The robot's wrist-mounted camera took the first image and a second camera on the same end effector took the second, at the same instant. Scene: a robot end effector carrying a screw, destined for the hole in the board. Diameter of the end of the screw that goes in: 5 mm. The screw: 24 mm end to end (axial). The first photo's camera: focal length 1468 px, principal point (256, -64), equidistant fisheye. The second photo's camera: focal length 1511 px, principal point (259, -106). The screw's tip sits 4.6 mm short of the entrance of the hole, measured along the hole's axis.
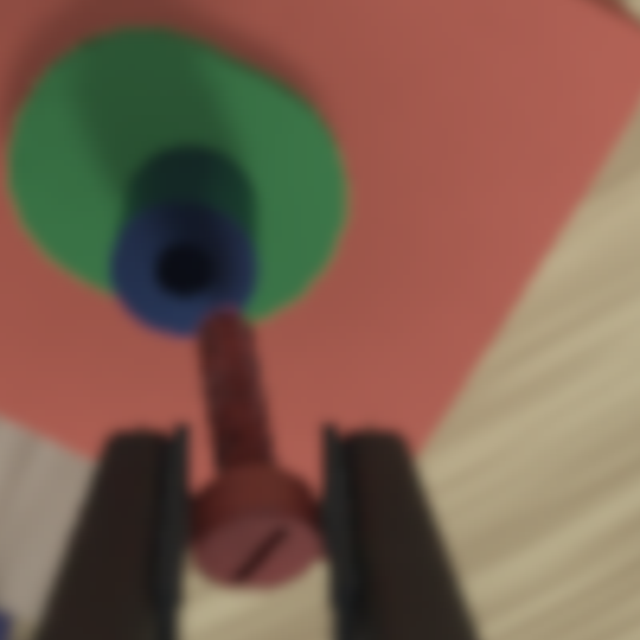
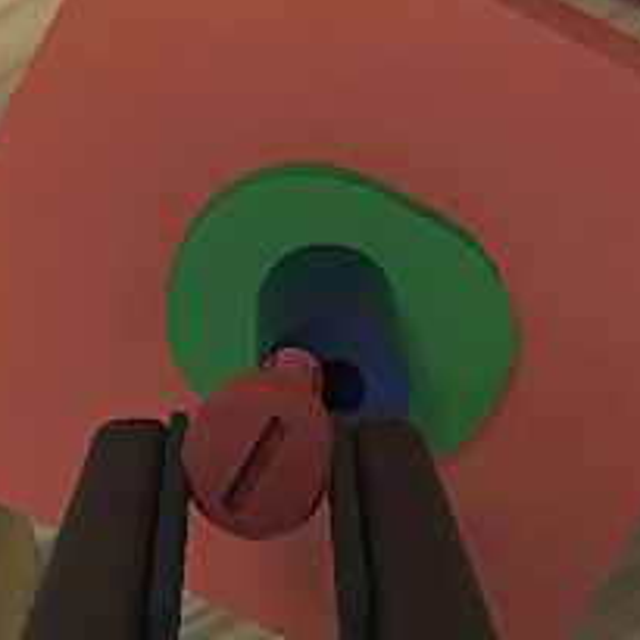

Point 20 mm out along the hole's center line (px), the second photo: (347, 535)
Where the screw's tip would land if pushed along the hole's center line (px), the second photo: (290, 350)
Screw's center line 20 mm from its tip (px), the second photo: (262, 446)
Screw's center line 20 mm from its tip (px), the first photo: (252, 512)
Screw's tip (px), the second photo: (292, 378)
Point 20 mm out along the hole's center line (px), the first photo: (170, 381)

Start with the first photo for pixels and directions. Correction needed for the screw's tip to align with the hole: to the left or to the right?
Left

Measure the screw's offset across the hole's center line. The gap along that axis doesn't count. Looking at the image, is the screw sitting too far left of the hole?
No

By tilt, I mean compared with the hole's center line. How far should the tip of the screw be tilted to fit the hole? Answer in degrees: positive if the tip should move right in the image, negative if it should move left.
+8°

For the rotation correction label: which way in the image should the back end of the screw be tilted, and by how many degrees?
Left, 8°
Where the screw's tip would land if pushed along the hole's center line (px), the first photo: (225, 307)

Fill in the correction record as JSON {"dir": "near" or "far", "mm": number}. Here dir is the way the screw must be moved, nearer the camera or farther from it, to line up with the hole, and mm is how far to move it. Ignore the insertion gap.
{"dir": "near", "mm": 3.1}
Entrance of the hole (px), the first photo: (183, 271)
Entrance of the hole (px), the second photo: (333, 389)
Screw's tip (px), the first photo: (224, 331)
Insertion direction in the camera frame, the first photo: [0.00, -0.18, 0.98]

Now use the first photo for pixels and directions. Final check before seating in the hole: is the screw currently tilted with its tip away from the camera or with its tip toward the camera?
It is tilted with its tip 15° toward the camera.
